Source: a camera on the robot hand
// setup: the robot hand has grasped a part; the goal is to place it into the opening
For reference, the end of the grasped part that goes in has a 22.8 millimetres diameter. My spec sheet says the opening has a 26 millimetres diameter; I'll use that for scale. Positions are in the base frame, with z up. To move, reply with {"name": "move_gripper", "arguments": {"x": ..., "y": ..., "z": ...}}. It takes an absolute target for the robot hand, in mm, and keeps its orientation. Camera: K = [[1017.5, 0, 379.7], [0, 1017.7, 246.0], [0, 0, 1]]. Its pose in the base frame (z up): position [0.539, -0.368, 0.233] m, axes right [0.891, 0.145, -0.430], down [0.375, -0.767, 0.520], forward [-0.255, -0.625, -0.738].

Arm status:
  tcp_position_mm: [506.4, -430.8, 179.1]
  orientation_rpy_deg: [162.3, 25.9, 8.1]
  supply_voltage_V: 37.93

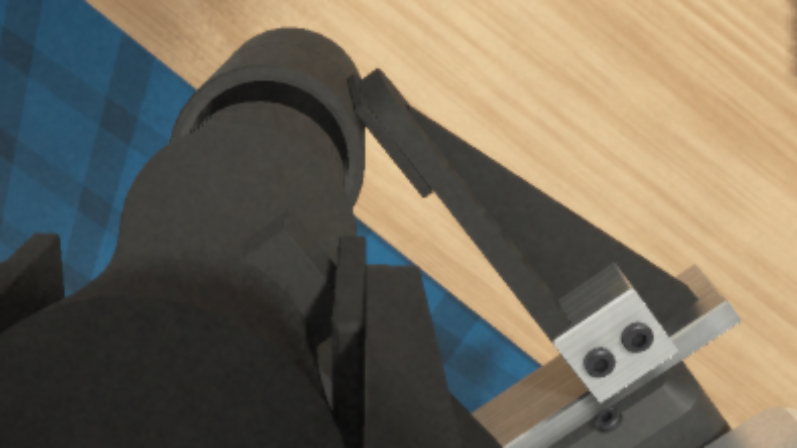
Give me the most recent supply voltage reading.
37.93 V

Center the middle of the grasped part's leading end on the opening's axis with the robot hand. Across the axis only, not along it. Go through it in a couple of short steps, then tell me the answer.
Now at [506.4, -430.8, 179.1]
Move by [-0.7, -2.9, 1.5]
x: 506.4 - 0.7 = 505.7
y: -430.8 - 2.9 = -433.7
z: 179.1 + 1.5 = 180.6
Final answer: {"name": "move_gripper", "arguments": {"x": 505.7, "y": -433.7, "z": 180.6}}

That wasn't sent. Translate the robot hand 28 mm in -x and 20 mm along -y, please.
{"name": "move_gripper", "arguments": {"x": 478.4, "y": -450.8, "z": 179.1}}
